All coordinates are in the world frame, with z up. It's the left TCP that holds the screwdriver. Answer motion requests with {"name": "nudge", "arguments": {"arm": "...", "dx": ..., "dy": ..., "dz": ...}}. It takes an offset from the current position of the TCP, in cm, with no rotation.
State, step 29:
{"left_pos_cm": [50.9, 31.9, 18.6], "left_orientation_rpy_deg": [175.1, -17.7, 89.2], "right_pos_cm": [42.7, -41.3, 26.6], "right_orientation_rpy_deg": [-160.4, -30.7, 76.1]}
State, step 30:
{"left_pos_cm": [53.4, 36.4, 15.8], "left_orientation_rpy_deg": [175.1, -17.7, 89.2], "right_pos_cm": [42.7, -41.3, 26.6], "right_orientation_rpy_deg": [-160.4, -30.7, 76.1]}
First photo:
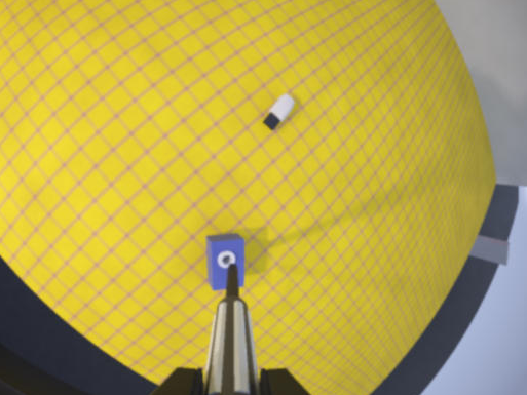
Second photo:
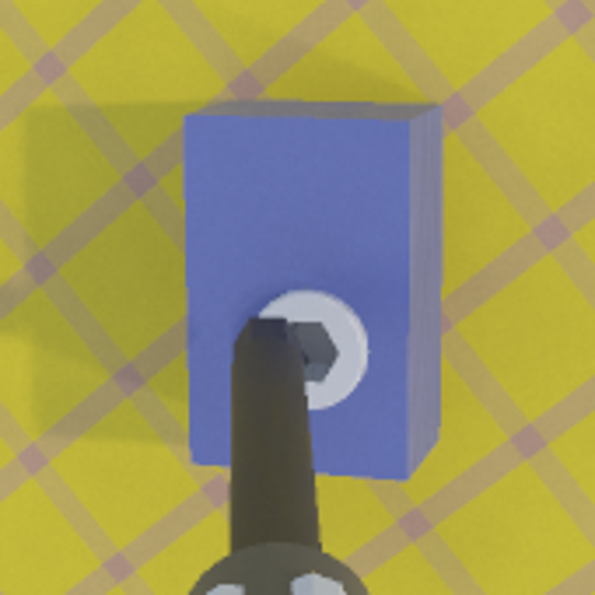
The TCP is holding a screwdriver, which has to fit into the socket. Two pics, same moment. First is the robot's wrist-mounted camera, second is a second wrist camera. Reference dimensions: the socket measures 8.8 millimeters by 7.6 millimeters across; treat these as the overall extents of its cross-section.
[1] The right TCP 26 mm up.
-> {"name": "nudge", "arguments": {"arm": "right", "dx": 0.0, "dy": 0.0, "dz": 2.6}}
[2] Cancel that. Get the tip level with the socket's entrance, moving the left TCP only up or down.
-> {"name": "nudge", "arguments": {"arm": "left", "dx": 0.0, "dy": 0.0, "dz": -1.0}}
